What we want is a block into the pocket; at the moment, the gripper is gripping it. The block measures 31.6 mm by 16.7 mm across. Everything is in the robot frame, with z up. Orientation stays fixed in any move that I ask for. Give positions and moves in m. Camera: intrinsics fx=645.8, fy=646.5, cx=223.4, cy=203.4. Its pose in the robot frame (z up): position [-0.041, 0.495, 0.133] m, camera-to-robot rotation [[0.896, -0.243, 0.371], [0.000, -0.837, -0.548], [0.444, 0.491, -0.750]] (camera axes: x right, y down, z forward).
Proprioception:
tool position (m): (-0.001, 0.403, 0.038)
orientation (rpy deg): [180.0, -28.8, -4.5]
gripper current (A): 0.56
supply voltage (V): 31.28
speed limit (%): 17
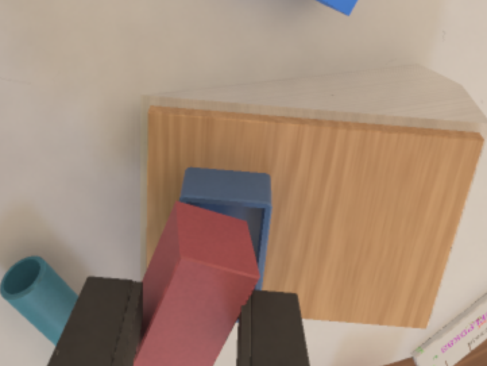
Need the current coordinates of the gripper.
(-0.001, 0.403, 0.038)

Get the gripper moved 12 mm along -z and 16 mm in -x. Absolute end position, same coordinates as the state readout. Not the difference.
(-0.017, 0.403, 0.026)

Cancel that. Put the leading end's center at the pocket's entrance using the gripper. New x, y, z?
(0.007, 0.401, 0.039)
